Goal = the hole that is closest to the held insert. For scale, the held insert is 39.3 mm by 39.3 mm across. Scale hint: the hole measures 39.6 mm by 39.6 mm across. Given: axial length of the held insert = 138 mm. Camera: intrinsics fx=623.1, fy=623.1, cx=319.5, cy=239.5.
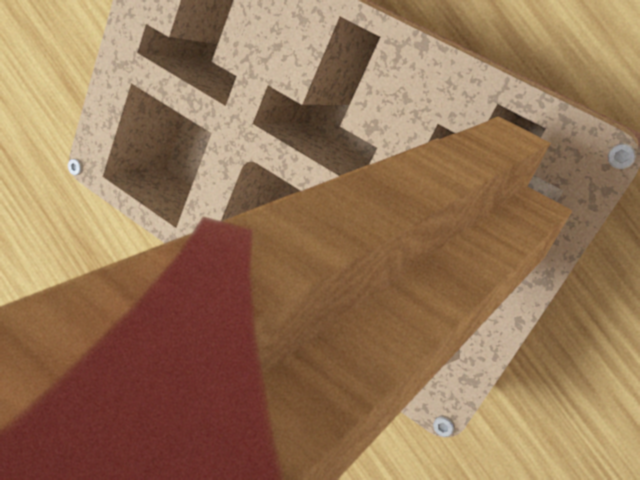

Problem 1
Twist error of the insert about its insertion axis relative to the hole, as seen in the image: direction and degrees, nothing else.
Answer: counterclockwise 2°
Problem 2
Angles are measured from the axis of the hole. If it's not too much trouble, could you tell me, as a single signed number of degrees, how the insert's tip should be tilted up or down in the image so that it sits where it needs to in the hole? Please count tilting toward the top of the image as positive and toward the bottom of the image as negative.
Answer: -7°
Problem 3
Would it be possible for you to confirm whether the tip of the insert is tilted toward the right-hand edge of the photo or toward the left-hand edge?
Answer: It is tilted toward the right-hand edge.
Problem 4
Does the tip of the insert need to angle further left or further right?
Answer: Further left
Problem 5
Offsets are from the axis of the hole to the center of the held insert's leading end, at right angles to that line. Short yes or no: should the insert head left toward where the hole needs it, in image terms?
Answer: Yes
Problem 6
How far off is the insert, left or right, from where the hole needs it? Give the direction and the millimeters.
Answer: 4.2 mm right
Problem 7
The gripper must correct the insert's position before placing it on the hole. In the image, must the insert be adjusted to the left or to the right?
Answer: To the left
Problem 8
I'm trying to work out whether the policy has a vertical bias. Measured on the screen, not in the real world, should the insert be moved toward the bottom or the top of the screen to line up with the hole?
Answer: Top
